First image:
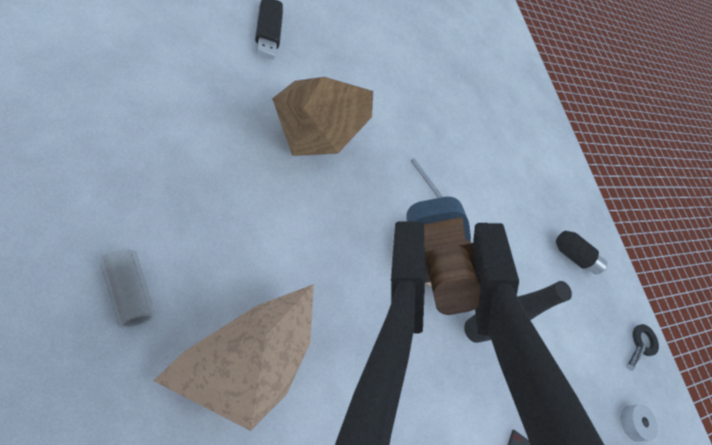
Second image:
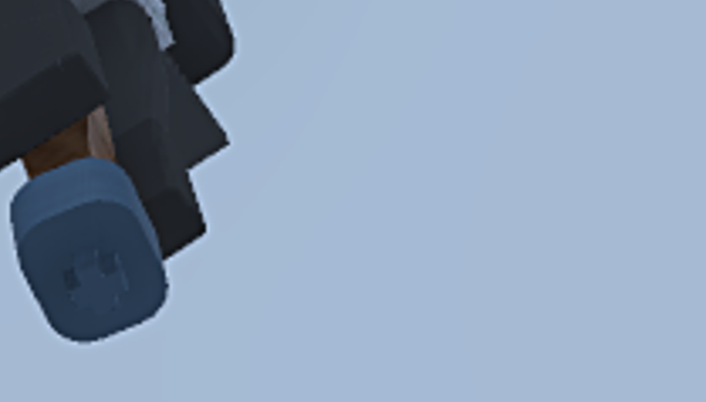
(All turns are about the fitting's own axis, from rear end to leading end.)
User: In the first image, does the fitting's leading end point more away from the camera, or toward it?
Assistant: away
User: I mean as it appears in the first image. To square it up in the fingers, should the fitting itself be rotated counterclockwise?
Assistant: no
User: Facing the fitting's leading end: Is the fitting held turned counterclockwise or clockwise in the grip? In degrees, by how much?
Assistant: clockwise, 10°
